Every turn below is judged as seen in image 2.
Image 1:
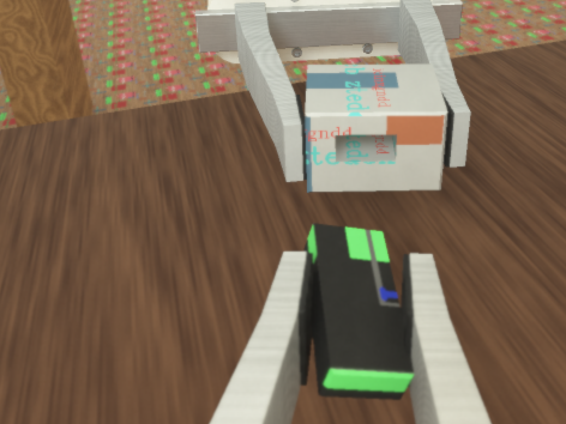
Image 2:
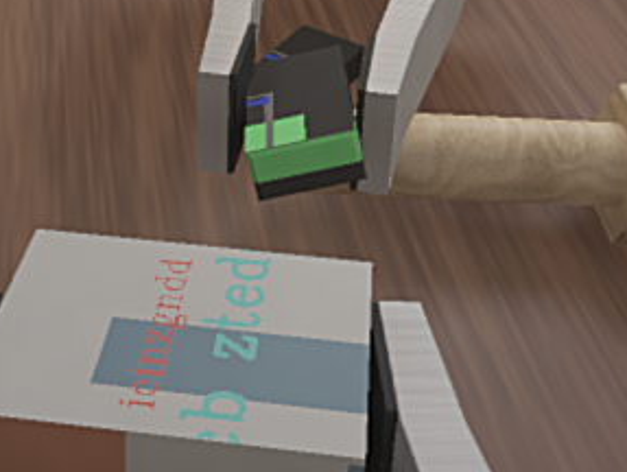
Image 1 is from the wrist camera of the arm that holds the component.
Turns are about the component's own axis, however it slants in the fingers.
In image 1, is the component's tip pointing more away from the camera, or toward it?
Away
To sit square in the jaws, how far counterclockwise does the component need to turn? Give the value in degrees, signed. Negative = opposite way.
-16.9
